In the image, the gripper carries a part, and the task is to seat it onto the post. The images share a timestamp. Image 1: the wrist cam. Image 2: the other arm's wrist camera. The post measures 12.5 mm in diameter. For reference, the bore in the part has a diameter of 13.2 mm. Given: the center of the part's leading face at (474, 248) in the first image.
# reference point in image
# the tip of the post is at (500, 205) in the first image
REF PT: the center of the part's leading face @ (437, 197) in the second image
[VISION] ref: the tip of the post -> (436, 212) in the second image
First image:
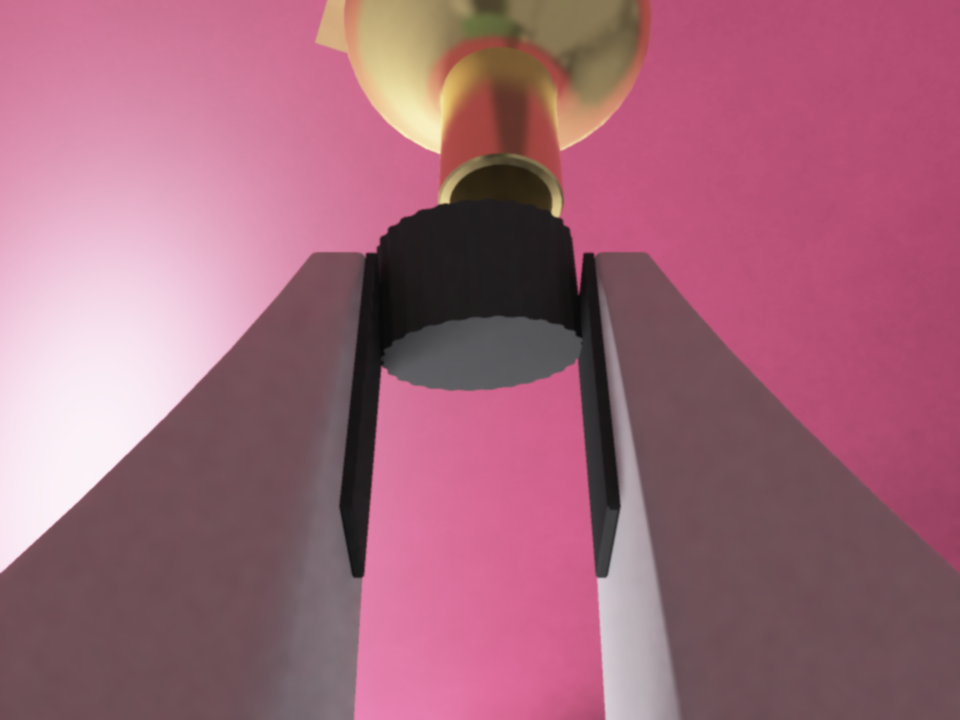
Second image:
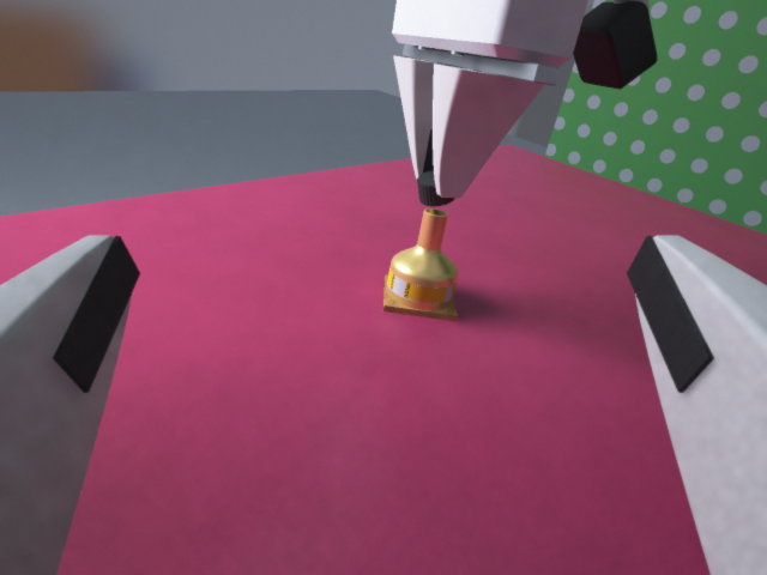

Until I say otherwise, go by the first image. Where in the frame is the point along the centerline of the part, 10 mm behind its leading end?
(482, 346)
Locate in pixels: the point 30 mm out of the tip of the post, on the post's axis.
(505, 452)
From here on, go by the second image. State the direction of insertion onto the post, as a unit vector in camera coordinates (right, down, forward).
[-0.15, 0.89, 0.43]
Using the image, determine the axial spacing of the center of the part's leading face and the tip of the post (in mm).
6.7 mm
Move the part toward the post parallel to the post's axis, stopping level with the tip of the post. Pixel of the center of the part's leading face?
(434, 210)
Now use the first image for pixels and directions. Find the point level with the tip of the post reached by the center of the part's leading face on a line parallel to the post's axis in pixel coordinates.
(474, 201)
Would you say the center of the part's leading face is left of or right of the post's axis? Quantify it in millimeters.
left, 2.6 mm
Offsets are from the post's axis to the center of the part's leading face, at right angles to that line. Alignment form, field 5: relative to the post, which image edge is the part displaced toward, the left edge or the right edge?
Left edge
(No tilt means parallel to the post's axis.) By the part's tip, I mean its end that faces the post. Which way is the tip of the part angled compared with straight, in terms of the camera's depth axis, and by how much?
Toward the camera, 20°
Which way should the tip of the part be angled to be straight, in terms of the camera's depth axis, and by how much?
Away from the camera, 20°
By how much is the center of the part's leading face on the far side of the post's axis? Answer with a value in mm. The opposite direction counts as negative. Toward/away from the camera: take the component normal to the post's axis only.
-0.5
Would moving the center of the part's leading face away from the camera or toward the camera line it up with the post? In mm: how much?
away, 0.5 mm
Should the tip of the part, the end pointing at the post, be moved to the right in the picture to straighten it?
Yes
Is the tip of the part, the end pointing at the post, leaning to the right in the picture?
No
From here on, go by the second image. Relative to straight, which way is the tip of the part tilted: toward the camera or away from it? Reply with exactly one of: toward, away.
away
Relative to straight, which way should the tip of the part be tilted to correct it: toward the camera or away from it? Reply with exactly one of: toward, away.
toward
